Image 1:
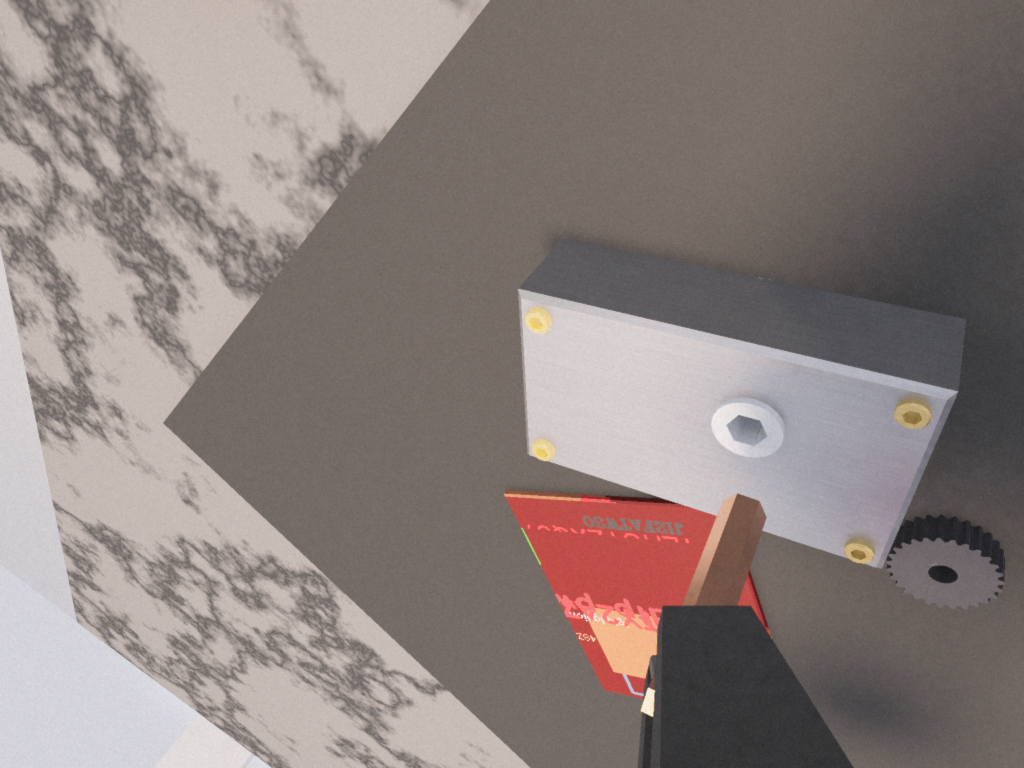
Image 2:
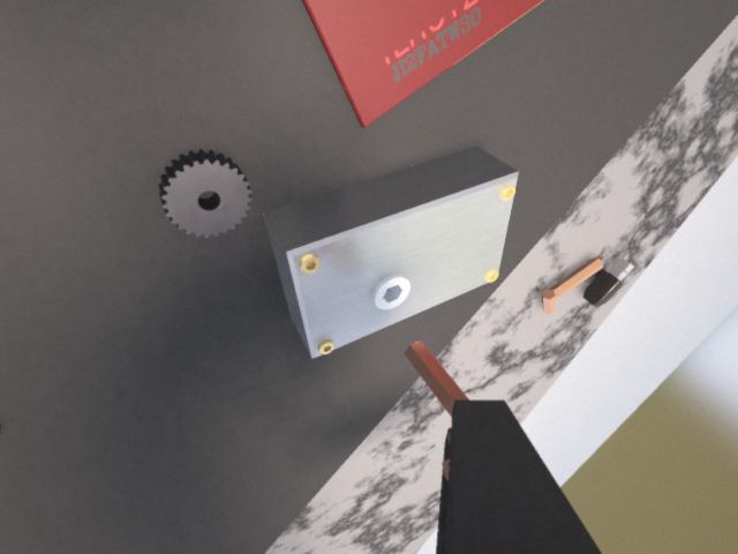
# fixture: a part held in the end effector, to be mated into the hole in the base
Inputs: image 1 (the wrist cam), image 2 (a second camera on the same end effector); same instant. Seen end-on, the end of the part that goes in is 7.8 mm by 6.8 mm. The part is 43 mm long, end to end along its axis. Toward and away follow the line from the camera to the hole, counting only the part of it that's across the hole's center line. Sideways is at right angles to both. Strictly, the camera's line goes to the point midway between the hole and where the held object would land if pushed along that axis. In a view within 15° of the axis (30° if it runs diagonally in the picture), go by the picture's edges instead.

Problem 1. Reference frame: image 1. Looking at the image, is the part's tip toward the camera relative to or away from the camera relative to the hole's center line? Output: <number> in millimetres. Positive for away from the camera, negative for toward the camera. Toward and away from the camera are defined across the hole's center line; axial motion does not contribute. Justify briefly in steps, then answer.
Image 1: tip at (745, 507), hole at (746, 430)
Image 2: tip at (414, 348), hole at (392, 294)
Let g be the gap along the axis, d the offset away from image 1's camera, and s the offset to the right in image 1
s ≈ 4.6 mm
In image 1 it looks 12.8 mm out along the axis: 0.68 g + 0.73 d - 0.02 s = 12.8
In image 2 it looks 17.6 mm out along the axis: 0.78 g - 0.53 d - 0.32 s = 17.6
Solving: g = 22.3 mm, d = -3.1 mm
=> -3.1
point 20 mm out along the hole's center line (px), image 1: (719, 499)
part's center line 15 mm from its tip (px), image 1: (721, 572)
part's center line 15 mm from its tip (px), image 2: (441, 383)
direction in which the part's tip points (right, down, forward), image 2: [-0.46, -0.57, 0.68]
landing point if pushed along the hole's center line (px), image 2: (380, 304)
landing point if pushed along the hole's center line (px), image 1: (773, 427)
